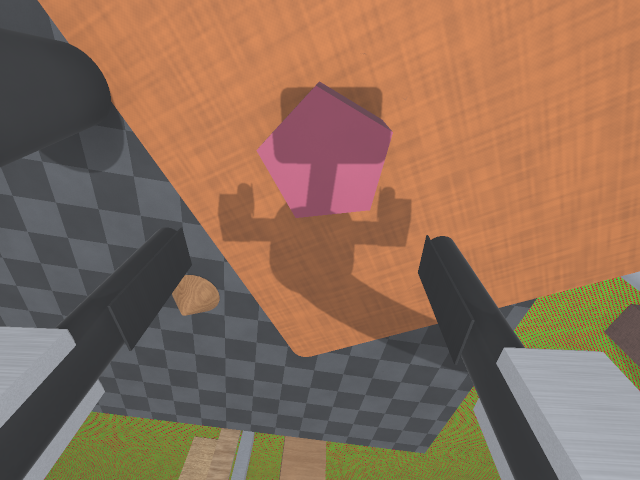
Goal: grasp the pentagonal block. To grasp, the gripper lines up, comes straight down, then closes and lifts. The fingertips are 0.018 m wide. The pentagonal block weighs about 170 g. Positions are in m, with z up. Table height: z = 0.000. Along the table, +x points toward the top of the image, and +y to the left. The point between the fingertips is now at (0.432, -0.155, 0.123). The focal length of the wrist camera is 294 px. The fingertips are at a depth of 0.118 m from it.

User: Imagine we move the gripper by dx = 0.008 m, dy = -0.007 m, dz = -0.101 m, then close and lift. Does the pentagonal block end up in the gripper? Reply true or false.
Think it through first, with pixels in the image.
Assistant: Open fingertips: (258, 158) and (396, 161)
Their height above the table: 0.021 m
Way in: clear.
The fingers overlap it by 0.023 m from their tips.
Width at the pads: 0.075 m
Once gripped, the pads press on it about 20° from head-on.
Weight: about 170 g
Center of mass: (326, 154), 0.004 m horizontally from the middle of where it's gripped
The pads can hold that.
Answer: true

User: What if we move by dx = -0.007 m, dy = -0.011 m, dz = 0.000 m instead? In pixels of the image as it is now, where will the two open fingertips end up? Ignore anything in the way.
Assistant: (216, 261) and (445, 268)

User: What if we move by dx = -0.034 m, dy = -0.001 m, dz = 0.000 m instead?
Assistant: (207, 309) and (410, 317)

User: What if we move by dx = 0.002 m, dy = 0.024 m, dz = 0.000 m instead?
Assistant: (129, 242) and (362, 249)

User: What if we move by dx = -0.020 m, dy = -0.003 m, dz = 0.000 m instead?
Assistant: (204, 285) and (419, 293)

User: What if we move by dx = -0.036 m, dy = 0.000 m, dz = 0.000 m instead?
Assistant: (205, 311) and (407, 319)

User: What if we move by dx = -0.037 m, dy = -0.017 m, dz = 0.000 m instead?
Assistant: (242, 314) and (445, 322)

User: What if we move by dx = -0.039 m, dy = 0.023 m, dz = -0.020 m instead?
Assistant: (178, 288) and (354, 294)
